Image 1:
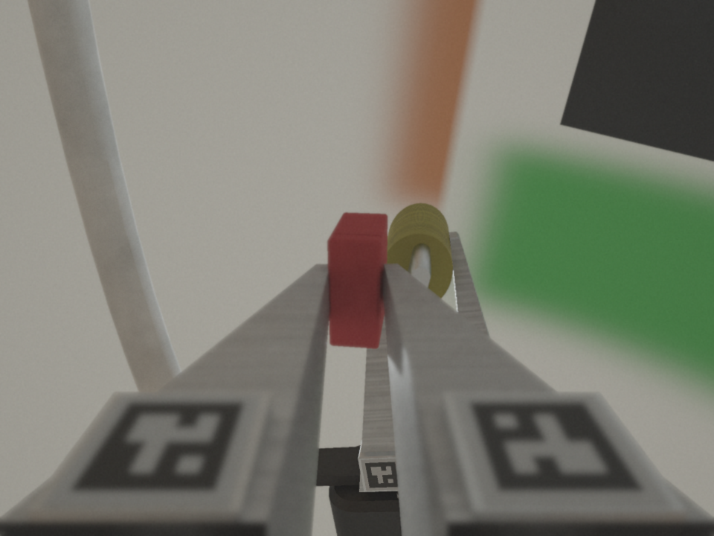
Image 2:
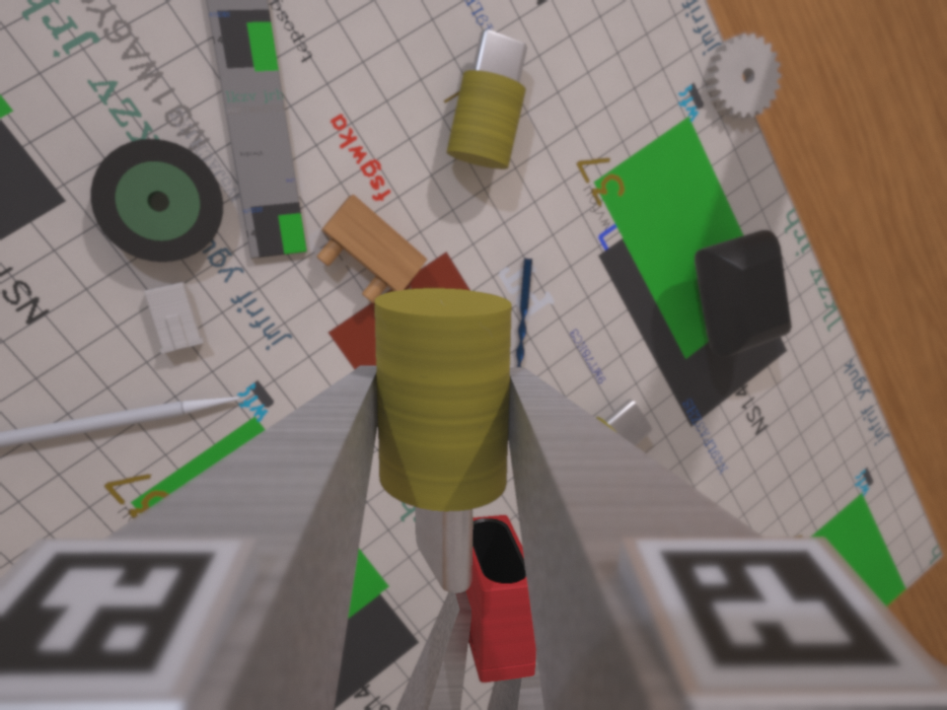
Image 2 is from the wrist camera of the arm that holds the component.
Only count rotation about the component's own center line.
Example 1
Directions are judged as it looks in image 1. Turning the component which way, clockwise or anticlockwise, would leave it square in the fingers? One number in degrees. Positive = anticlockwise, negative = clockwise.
19

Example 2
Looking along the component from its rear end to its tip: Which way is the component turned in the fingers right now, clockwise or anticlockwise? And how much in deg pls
anticlockwise, 19°

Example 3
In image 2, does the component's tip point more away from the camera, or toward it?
away

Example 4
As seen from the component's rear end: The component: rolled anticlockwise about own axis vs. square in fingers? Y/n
yes
